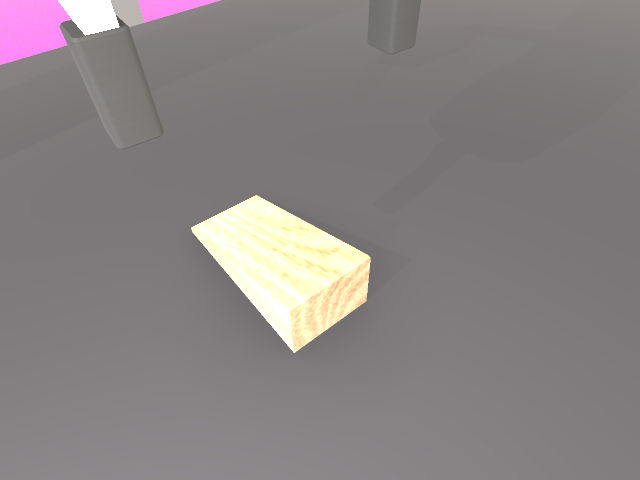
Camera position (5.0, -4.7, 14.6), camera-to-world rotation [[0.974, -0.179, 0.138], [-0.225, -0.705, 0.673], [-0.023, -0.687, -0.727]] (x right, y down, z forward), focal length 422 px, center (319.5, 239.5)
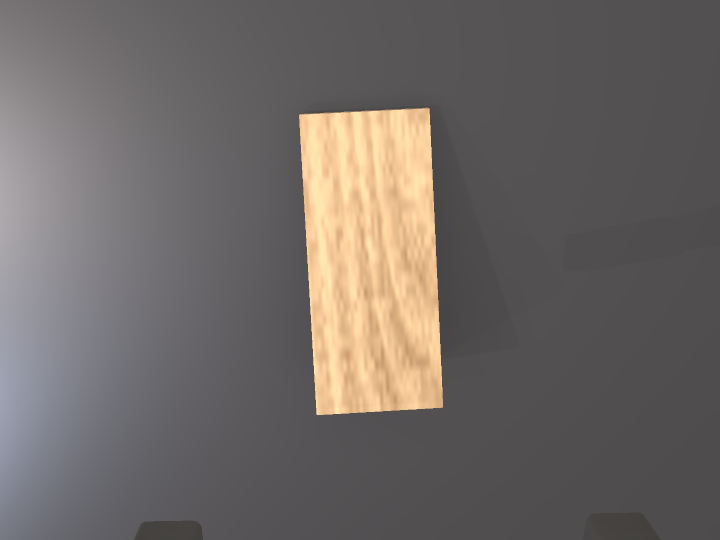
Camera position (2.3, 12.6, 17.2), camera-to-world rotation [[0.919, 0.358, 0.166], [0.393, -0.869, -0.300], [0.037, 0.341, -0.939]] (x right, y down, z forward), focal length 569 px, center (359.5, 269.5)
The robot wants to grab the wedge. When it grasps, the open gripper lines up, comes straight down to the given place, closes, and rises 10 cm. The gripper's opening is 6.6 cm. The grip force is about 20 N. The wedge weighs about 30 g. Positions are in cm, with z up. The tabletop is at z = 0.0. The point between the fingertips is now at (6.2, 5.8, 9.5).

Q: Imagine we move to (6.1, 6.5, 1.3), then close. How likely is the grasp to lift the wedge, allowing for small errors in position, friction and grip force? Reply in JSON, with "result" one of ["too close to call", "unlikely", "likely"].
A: {"result": "likely"}

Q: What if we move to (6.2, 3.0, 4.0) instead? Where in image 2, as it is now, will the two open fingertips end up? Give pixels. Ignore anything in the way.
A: (215, 458) and (453, 455)

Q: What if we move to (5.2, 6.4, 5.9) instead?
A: (203, 382) and (495, 379)
